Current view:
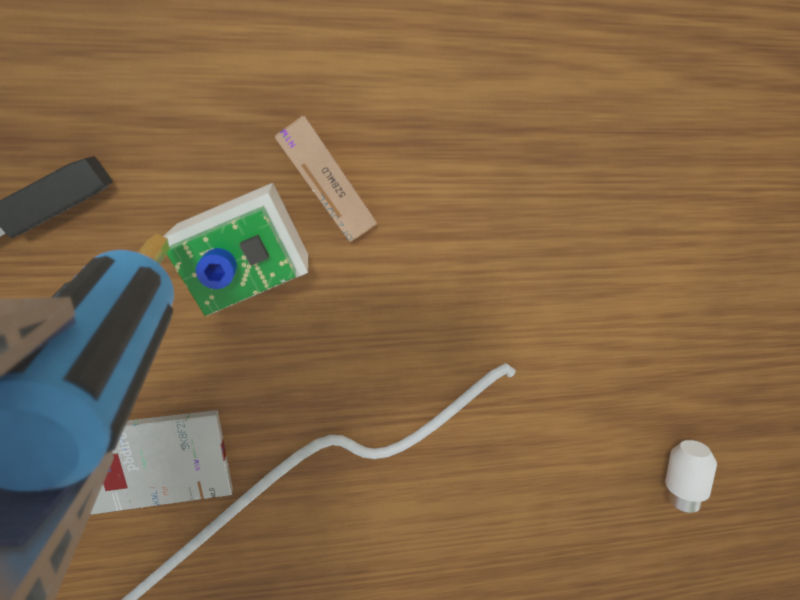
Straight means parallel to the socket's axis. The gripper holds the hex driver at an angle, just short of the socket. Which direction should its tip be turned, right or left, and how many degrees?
Right, 2 degrees

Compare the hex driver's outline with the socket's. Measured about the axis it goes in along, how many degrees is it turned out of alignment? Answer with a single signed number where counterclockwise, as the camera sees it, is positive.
-20 degrees

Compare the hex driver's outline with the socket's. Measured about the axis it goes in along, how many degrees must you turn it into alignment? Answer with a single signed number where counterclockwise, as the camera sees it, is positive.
+20 degrees

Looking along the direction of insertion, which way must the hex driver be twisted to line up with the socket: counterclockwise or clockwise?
counterclockwise

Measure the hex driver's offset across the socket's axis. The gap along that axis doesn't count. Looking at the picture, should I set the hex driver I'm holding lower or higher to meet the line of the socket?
lower

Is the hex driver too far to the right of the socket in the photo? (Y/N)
N

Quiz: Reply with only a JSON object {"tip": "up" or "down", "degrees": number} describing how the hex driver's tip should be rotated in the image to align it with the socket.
{"tip": "down", "degrees": 5}

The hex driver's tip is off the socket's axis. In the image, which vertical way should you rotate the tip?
Down
